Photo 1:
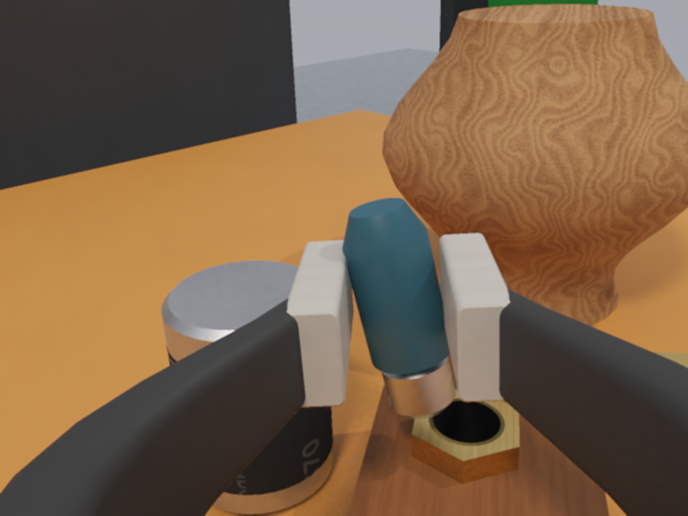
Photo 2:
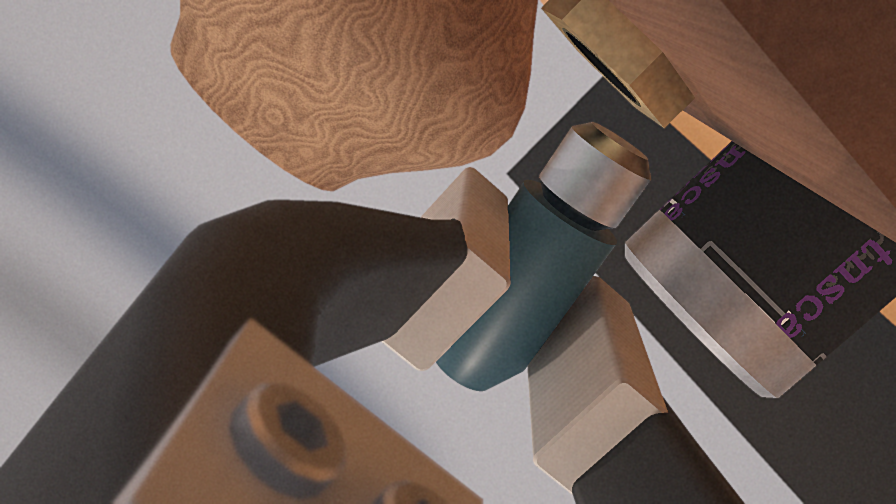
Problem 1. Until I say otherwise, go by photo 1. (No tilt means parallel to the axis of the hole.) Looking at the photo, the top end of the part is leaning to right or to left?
left
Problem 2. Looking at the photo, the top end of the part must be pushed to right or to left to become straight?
right
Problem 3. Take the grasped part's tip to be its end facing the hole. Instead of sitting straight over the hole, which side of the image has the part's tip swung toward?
Right
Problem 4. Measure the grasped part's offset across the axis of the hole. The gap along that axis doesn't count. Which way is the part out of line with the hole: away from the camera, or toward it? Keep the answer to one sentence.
It is out of line toward the camera.
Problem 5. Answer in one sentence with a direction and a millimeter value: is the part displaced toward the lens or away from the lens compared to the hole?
It is displaced 3.1 mm toward the lens.
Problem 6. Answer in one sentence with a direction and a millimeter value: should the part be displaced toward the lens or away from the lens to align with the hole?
It should be displaced 3.1 mm away from the lens.
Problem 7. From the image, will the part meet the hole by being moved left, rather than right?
No
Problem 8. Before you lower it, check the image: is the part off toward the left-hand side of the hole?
Yes
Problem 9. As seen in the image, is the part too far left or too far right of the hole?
Too far left
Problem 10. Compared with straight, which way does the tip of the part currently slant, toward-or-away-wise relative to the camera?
Toward the camera
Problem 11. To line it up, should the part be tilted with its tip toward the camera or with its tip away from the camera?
Tilt it 3° with its tip away from the camera.
